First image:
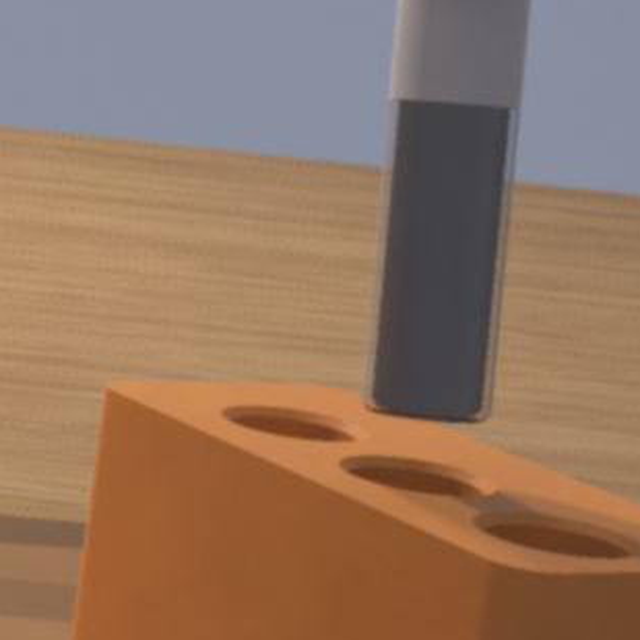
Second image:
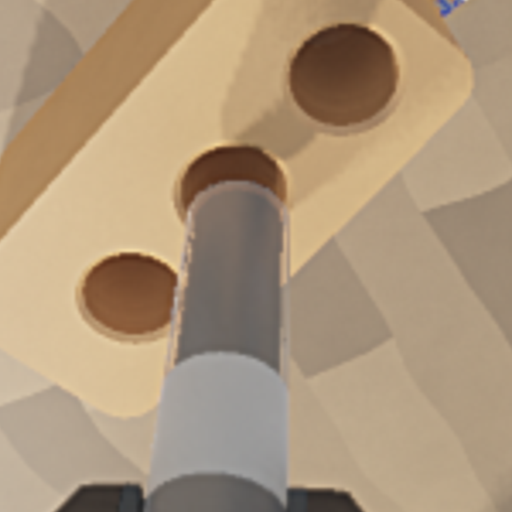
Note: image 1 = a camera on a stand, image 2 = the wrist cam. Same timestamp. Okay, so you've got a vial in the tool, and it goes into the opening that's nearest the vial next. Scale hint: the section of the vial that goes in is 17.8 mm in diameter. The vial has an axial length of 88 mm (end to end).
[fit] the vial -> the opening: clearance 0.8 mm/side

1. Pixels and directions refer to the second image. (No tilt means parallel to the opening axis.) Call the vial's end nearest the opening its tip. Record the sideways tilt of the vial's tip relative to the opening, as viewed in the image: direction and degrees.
Right, 6°
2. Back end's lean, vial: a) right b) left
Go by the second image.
b
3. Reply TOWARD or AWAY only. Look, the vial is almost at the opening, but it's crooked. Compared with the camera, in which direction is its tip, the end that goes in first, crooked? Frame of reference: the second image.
TOWARD
